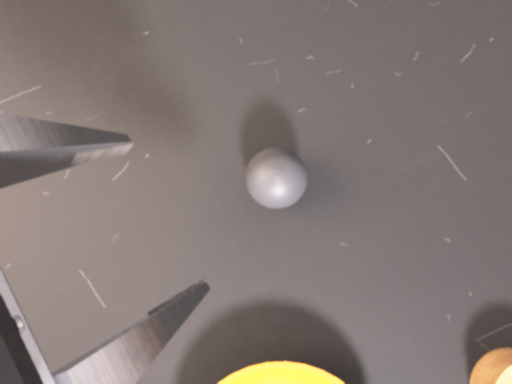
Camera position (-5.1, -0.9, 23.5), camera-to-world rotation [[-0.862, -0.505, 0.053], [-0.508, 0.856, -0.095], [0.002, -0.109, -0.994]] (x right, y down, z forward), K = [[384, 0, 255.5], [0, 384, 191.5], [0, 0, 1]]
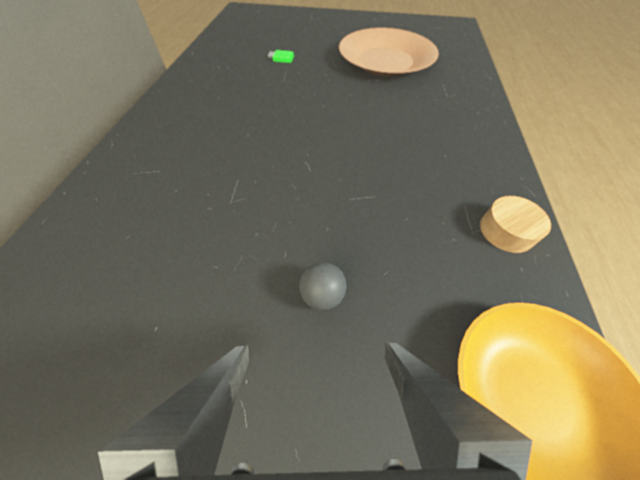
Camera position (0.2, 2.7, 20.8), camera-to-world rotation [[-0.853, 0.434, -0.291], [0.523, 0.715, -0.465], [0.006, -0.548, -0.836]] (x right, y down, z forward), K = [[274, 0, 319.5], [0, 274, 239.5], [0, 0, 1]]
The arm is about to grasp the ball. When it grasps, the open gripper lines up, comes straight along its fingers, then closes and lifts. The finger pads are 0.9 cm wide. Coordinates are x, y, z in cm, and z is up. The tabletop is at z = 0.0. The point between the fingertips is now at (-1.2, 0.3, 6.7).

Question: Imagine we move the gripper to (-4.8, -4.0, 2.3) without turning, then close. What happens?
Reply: It's held firmly, and lifts cleanly.

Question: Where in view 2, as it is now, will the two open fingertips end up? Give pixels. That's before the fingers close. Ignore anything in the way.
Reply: (283, 284) and (373, 282)

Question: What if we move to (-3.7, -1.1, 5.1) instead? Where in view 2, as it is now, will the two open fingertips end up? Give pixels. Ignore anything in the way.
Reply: (283, 313) and (396, 311)

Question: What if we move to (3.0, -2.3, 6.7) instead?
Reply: (145, 353) and (282, 351)

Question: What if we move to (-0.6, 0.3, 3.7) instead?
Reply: (249, 370) and (365, 367)

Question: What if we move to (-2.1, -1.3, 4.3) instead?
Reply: (259, 328) and (370, 326)
